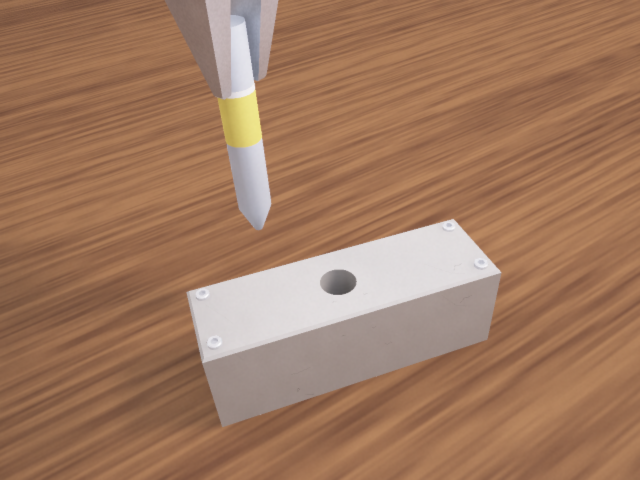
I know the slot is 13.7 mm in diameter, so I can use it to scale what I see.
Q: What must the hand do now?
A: Shift the held tube 28.5 mm to the right and 35.1 mm toward the viewer. Then push it straight in.
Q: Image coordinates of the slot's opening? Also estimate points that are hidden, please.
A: (338, 281)
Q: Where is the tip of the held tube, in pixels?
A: (258, 227)
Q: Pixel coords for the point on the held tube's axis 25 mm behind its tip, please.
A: (250, 177)
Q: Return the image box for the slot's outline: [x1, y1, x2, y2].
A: [319, 269, 356, 295]
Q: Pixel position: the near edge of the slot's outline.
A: (340, 294)
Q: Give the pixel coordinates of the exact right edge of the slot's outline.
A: (356, 279)
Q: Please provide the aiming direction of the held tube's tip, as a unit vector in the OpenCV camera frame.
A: [0.06, 0.77, 0.64]
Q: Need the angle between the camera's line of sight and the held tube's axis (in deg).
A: 52
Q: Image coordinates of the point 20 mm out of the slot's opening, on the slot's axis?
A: (336, 240)
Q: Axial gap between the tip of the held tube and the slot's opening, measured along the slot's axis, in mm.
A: 2.1 mm
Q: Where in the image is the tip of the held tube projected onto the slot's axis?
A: (338, 277)
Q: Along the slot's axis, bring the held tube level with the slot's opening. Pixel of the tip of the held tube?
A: (259, 231)
